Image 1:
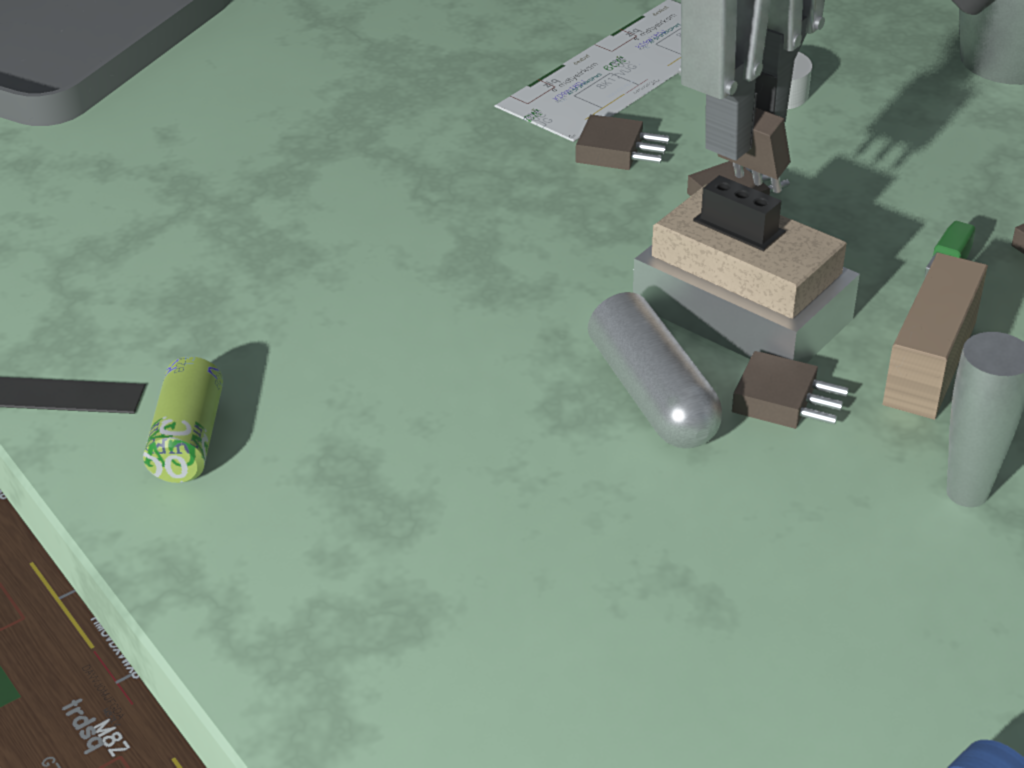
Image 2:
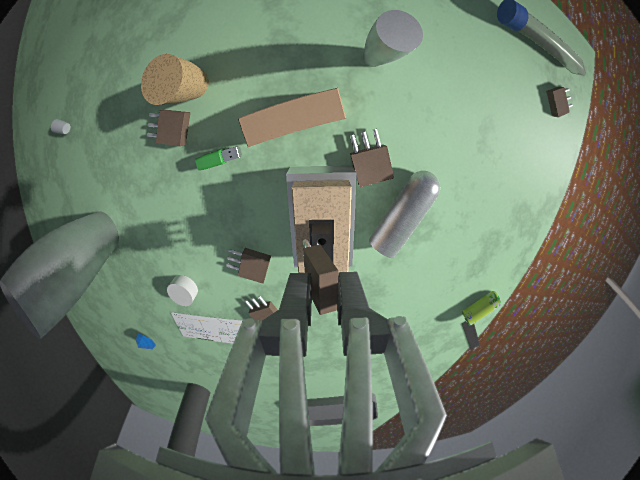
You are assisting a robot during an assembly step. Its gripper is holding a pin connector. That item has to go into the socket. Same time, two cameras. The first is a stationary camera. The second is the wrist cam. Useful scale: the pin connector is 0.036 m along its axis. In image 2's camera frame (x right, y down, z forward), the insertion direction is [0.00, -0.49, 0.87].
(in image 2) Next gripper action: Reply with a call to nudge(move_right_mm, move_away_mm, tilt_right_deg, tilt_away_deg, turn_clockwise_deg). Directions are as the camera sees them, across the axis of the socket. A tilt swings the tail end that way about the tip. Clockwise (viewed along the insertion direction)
nudge(9.2, 0.3, -20, 1, 0)
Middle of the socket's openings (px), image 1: (741, 194)
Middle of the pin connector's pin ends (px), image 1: (758, 181)
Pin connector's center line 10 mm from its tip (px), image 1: (755, 163)
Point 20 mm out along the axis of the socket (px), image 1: (746, 146)
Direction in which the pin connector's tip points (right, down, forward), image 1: [0.24, 0.55, 0.80]
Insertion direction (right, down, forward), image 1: [0.01, 0.76, 0.65]
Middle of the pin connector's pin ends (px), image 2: (305, 254)
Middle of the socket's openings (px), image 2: (321, 254)
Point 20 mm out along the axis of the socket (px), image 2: (322, 276)
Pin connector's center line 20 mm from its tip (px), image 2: (317, 274)
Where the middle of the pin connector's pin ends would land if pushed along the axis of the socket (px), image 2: (305, 253)
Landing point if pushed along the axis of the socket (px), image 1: (758, 183)
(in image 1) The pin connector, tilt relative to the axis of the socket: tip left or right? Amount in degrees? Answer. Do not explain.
10° right
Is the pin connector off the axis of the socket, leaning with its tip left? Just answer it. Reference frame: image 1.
No
